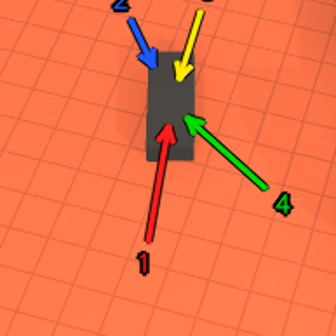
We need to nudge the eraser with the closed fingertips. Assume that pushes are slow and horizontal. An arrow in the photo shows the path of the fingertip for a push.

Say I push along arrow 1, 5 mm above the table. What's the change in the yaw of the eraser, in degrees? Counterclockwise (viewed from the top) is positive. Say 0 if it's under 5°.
0
